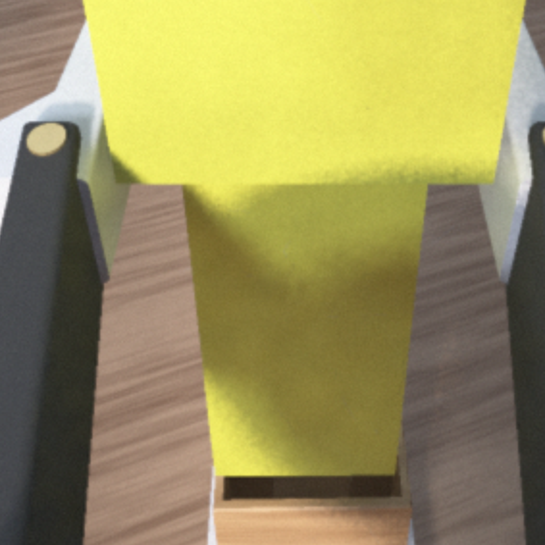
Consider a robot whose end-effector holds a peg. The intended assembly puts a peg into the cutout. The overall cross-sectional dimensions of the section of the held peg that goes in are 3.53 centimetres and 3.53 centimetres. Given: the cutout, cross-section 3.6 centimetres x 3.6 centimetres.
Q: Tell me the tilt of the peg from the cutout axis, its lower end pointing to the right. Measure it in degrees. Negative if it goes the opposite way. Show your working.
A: Lower end at [305, 387]
50 mm back along its center line: [304, 238]
If it were straight, that would be at [304, 238]
The difference has a component of 0.0 px to the left
At about 5.44 px/mm, that's 0.0 / 5.44 = 0.0 mm
Its top leans asin(0.0 / 50) = 0° that way
Answer: 0

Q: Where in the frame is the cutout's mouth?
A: [310, 406]

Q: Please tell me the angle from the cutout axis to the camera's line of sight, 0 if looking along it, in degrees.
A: 28°

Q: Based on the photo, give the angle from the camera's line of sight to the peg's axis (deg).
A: 28°

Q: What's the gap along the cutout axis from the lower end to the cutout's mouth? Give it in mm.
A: 6.2 mm

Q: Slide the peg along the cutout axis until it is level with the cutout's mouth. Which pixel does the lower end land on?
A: [305, 403]
